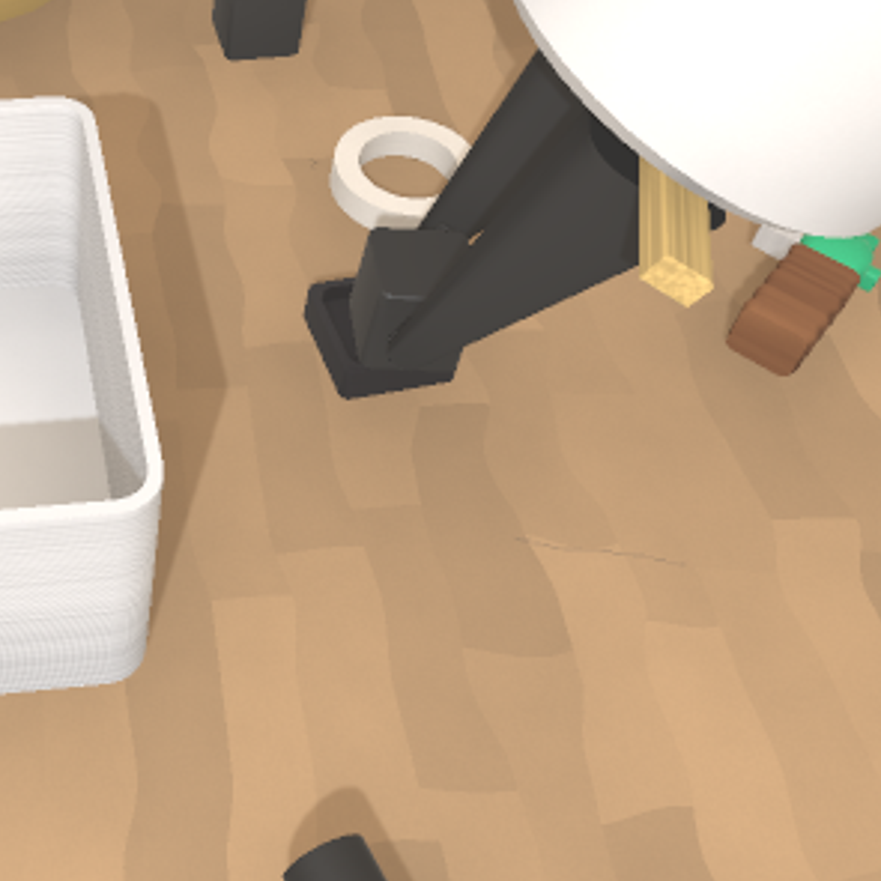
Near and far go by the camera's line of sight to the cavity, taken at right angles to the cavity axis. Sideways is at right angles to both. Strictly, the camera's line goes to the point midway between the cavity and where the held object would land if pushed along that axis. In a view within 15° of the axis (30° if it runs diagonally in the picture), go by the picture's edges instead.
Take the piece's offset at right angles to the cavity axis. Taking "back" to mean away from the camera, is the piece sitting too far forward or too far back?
too far forward
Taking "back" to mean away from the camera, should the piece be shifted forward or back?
back
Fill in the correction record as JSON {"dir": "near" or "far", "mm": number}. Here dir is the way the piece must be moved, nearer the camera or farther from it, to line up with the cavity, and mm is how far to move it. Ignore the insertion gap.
{"dir": "far", "mm": 4}
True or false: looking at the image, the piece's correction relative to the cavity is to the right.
False
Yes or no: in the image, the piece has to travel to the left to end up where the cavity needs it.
Yes
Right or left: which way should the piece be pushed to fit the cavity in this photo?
It should be pushed to the left.
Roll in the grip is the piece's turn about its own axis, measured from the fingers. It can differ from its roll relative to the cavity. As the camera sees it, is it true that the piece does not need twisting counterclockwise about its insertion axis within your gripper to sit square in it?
Yes
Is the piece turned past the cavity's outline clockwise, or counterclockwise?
clockwise
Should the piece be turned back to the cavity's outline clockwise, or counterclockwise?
counterclockwise
